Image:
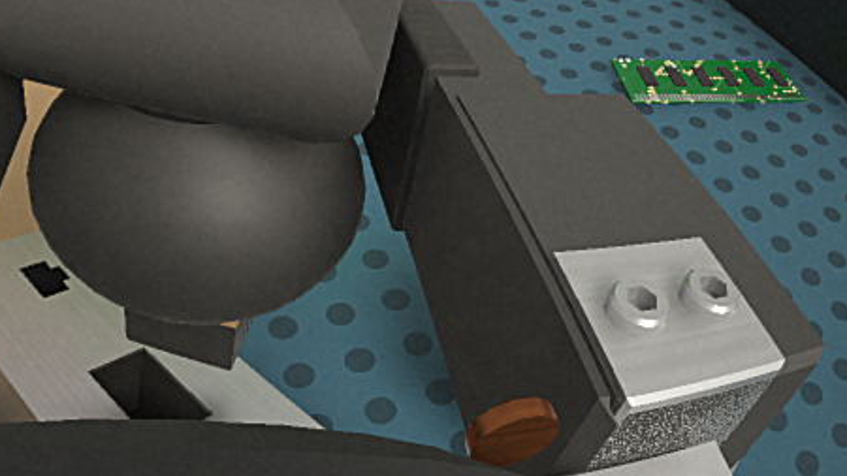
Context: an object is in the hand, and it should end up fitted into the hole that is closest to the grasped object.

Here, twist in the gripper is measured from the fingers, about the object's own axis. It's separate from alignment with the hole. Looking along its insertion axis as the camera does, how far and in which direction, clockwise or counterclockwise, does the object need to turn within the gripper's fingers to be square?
It needs to turn 20° counterclockwise in the fingers.
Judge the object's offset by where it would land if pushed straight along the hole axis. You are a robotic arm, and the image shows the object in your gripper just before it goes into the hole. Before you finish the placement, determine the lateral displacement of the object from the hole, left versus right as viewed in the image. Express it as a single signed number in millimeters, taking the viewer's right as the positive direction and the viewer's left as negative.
+6.3 mm
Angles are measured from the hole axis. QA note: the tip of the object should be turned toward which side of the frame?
Left
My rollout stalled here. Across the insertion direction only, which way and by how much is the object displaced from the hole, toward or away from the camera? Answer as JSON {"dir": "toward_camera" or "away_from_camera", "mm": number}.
{"dir": "away_from_camera", "mm": 6.6}
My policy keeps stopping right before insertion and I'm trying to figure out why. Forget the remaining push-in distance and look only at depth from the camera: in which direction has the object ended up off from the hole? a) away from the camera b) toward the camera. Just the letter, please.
a
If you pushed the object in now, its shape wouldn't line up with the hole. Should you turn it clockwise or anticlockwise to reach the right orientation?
Turn it clockwise.
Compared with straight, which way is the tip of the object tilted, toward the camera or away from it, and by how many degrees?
Away from the camera, 6°
